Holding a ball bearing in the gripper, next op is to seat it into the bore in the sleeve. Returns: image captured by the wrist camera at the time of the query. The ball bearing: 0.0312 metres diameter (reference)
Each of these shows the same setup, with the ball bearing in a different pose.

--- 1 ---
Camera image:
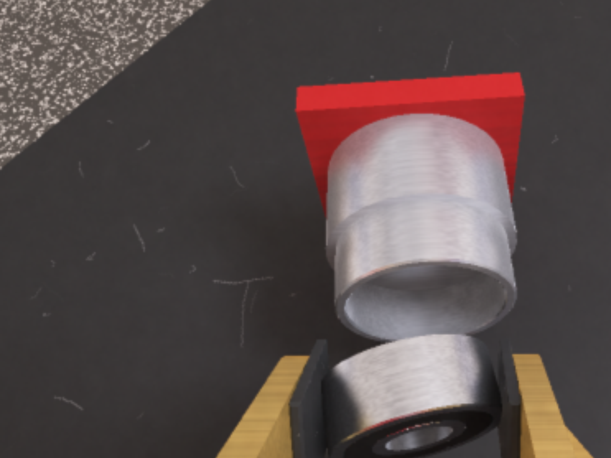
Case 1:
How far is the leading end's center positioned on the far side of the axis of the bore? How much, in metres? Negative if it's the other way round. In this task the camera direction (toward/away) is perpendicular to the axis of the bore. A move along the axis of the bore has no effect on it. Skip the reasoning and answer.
-0.0010
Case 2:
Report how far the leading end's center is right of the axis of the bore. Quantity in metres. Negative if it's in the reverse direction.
-0.0048
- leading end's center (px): [405, 371]
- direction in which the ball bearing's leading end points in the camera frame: [-0.24, -0.80, 0.55]

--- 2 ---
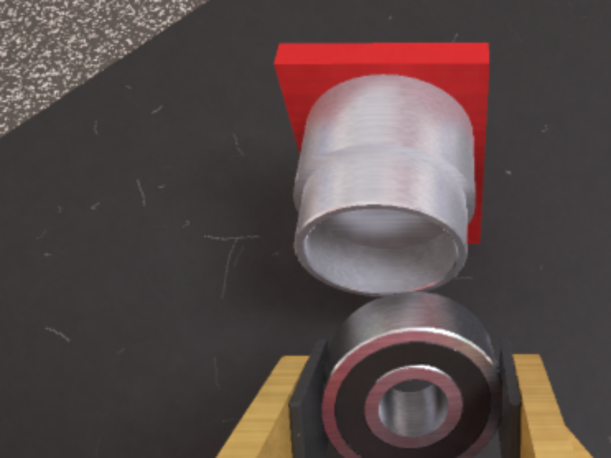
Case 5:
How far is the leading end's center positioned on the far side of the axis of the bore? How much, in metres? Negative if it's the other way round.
0.0003
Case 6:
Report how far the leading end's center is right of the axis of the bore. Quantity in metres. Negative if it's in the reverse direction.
0.0070
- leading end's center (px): [410, 365]
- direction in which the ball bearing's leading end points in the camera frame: [-0.11, -0.34, 0.93]
